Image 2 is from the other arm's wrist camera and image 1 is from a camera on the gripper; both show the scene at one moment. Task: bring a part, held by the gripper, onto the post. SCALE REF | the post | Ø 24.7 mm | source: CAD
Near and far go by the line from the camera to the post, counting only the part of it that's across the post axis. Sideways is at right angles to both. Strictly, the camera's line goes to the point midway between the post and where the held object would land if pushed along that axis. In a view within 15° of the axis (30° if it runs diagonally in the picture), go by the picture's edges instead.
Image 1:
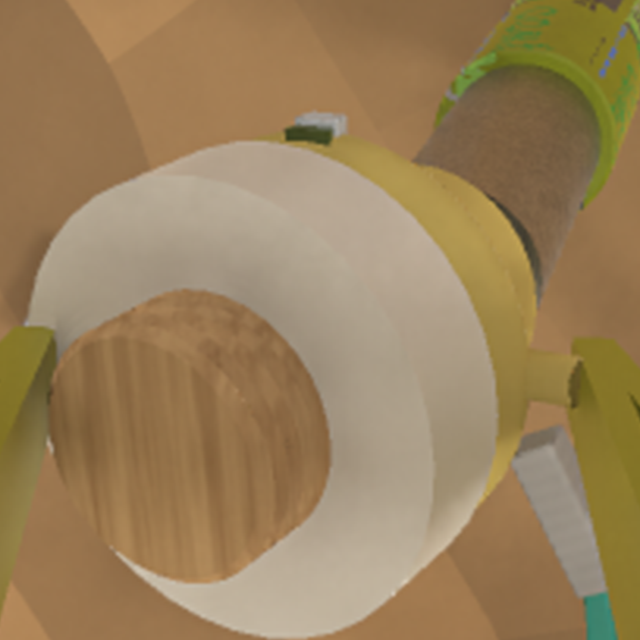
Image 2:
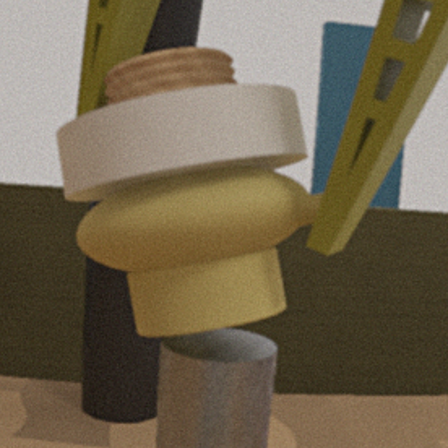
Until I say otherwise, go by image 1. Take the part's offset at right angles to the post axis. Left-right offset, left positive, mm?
2.0 mm
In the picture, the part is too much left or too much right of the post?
Too much left
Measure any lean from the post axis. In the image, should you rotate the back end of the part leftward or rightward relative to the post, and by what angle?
Rightward, 15°
